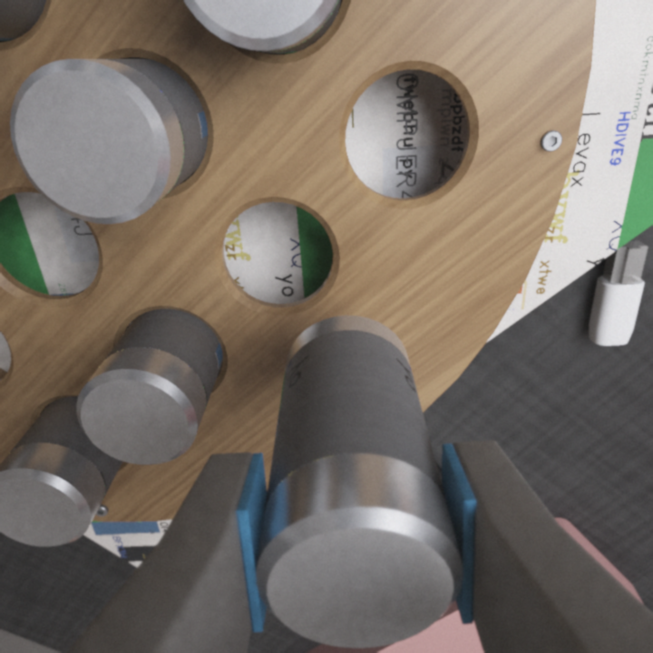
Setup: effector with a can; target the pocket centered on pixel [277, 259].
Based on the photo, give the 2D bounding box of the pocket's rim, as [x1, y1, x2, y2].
[221, 204, 333, 310]
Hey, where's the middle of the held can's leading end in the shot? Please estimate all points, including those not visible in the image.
x=347, y=366
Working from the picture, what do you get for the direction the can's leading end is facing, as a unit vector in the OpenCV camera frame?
[0.00, -0.47, 0.88]
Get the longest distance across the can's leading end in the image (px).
107
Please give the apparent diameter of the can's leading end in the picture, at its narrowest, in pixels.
90
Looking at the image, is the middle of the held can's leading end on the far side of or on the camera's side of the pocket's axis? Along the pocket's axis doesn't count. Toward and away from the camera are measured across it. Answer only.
Far side
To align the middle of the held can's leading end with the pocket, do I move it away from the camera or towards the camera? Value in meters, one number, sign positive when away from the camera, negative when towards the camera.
-0.018
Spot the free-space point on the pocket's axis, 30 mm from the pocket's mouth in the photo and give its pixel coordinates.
x=266, y=300
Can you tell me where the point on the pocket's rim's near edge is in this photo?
x=279, y=203
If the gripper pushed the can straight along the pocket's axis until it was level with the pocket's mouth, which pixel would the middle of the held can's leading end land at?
x=344, y=319
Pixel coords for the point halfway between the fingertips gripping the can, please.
x=354, y=502
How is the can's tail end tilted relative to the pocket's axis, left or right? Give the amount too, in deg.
0°
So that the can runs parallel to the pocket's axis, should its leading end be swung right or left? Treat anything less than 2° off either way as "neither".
neither
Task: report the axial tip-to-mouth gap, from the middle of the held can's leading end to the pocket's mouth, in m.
0.029
